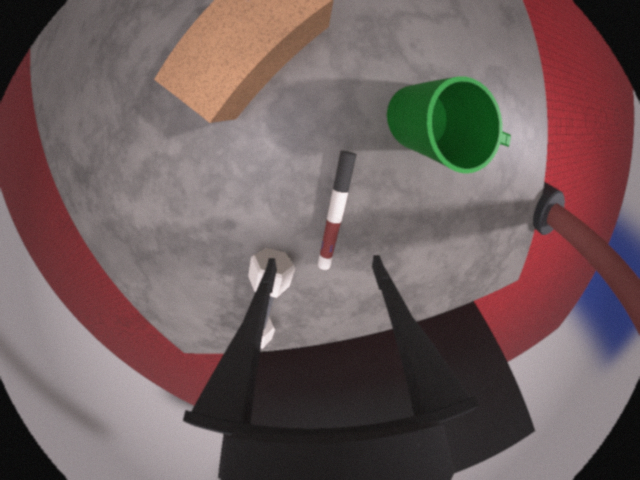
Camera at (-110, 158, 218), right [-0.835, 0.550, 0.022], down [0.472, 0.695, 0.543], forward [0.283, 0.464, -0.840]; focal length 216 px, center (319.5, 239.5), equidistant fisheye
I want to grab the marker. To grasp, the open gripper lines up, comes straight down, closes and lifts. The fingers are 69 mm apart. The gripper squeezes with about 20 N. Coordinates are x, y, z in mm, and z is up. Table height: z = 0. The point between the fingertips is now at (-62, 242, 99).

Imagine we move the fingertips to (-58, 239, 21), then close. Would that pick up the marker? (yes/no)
no

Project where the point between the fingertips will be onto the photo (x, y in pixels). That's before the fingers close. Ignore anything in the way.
(316, 213)
